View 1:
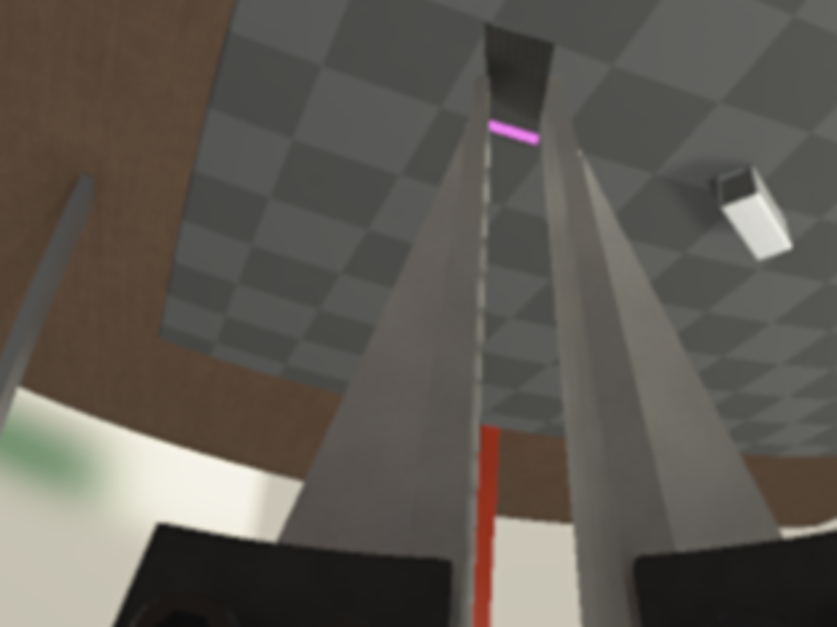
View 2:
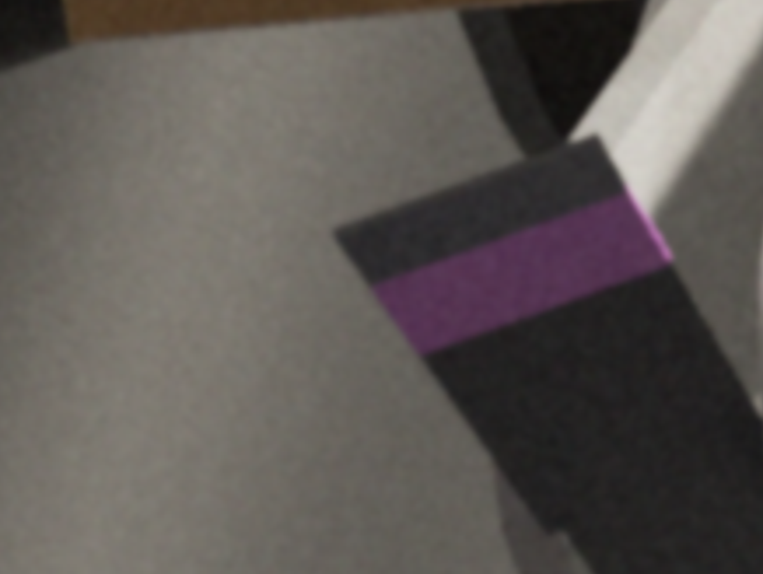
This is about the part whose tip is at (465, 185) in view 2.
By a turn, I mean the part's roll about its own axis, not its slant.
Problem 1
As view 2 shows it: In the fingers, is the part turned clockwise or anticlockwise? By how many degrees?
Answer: Anticlockwise, 17°
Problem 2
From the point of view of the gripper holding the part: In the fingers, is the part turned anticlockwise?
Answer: No
